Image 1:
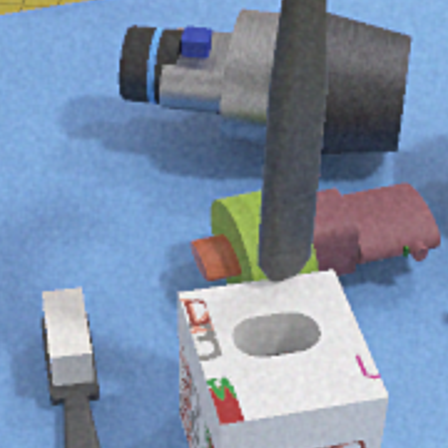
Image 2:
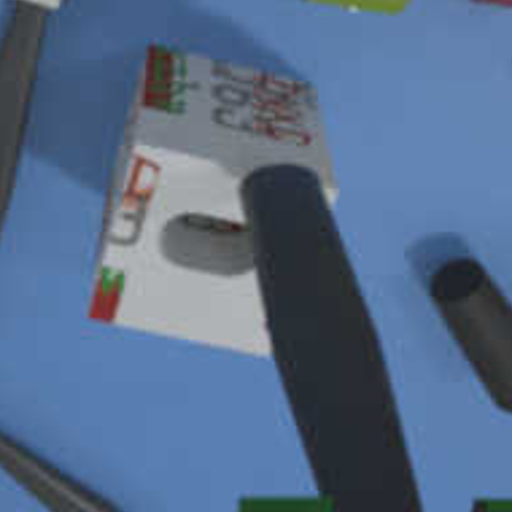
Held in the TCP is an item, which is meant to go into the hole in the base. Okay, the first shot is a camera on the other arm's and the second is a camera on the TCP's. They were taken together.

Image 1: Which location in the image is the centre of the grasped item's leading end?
(283, 274)
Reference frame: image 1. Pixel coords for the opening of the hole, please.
(276, 334)
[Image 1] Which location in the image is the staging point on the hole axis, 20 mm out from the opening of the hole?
(281, 258)
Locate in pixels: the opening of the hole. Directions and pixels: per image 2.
(210, 245)
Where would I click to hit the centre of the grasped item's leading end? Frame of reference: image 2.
(275, 174)
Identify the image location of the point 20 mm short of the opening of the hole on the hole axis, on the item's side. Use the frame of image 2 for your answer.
(212, 330)
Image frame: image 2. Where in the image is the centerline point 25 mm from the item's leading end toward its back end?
(301, 264)
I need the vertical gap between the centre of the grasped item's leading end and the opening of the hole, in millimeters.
0
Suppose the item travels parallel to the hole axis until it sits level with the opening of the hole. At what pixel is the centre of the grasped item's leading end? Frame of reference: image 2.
(275, 173)
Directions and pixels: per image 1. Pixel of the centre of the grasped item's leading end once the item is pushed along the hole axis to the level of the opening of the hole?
(283, 275)
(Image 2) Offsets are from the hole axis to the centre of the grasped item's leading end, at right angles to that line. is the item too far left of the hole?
no
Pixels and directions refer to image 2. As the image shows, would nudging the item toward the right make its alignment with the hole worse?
Yes
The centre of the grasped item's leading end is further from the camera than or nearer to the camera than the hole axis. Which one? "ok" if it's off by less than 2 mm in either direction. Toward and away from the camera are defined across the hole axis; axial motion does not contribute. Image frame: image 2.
nearer
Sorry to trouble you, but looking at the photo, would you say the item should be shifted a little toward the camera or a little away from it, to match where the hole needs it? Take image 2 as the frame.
away
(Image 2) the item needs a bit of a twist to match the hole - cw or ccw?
cw
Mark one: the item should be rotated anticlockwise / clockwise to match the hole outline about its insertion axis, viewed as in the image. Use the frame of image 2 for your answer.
clockwise
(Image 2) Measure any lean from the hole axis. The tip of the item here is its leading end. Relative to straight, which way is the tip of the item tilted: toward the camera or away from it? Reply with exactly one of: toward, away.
away
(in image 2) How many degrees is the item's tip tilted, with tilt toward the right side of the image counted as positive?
-4.1°
